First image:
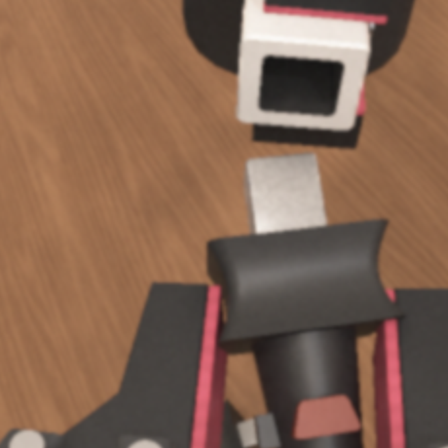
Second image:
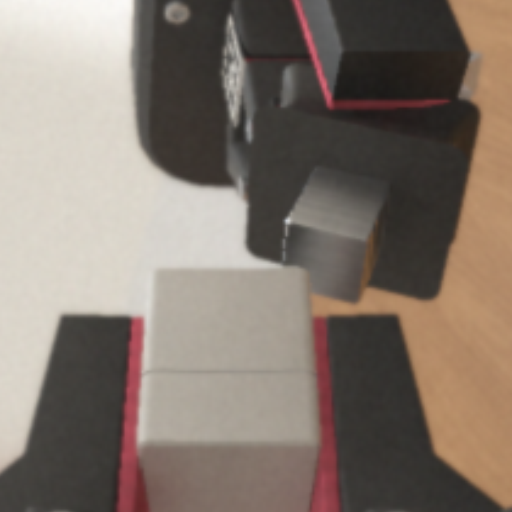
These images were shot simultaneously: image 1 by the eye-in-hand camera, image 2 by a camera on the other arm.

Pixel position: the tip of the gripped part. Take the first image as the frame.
(278,166)

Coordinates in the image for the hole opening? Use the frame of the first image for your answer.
(300,86)

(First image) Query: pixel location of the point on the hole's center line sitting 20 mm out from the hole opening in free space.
(297,191)

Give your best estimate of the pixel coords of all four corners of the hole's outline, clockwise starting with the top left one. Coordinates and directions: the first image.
(262,54), (346,61), (335,117), (257,111)

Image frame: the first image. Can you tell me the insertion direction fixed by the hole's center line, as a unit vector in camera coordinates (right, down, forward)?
[0.02, -0.77, 0.64]

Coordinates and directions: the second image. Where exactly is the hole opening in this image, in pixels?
(229,314)

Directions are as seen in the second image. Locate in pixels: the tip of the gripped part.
(322,264)

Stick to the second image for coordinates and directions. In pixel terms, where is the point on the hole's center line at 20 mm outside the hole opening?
(229,199)

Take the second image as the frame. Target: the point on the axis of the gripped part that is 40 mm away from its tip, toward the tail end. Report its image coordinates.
(389,120)

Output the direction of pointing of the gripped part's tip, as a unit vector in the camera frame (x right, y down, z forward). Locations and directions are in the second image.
[-0.34, 0.48, -0.81]

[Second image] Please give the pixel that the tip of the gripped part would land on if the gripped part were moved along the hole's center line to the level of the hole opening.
(326,303)

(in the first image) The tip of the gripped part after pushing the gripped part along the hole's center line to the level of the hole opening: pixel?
(279,136)

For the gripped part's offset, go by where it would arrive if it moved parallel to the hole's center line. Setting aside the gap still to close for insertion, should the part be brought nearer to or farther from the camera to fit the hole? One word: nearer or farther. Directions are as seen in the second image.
farther

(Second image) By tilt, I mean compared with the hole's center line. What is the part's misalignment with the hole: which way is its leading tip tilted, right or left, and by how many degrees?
Left, 19 degrees

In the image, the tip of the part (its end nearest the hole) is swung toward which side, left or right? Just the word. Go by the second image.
left

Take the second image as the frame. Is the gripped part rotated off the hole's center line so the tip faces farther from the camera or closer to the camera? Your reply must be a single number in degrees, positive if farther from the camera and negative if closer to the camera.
-13

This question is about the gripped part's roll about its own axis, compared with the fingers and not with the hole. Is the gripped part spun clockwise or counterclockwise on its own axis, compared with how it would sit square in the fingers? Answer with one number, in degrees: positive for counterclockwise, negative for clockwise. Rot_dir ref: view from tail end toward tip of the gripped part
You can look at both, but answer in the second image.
-6
